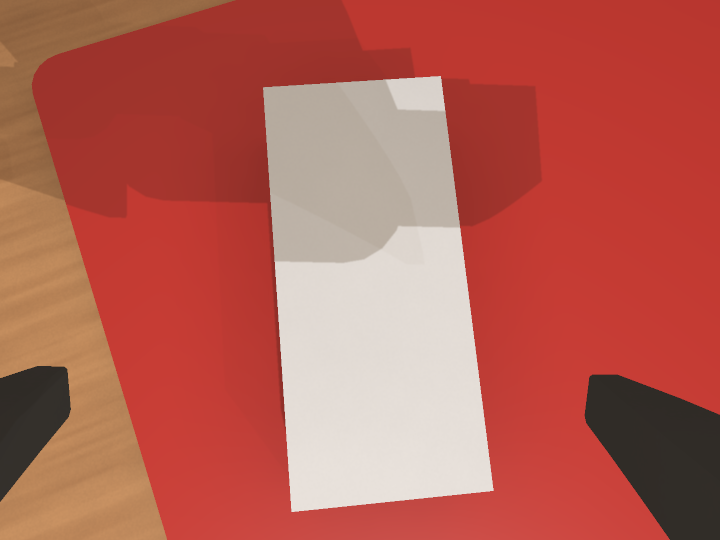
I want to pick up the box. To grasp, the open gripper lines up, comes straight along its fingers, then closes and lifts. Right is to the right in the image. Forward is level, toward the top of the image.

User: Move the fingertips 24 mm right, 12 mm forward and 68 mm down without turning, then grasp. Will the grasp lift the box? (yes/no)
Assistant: yes
